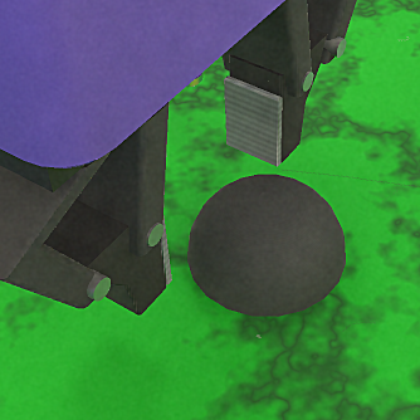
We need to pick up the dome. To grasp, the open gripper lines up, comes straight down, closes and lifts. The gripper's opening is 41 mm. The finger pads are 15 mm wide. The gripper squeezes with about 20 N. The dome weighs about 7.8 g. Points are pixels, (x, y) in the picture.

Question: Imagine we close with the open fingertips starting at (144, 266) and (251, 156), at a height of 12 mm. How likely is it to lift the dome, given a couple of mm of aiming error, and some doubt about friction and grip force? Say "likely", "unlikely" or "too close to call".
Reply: unlikely
